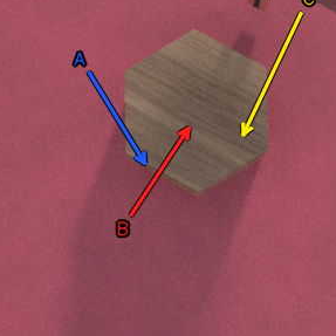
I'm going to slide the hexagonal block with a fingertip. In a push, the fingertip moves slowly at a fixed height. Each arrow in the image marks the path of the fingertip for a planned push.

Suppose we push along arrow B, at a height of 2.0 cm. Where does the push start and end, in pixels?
From (131, 214) to (188, 128)

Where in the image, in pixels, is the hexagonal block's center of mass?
(196, 116)

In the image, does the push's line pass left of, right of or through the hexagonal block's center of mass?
Through it

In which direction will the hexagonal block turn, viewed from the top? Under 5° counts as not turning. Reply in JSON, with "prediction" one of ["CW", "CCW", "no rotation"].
{"prediction": "no rotation"}
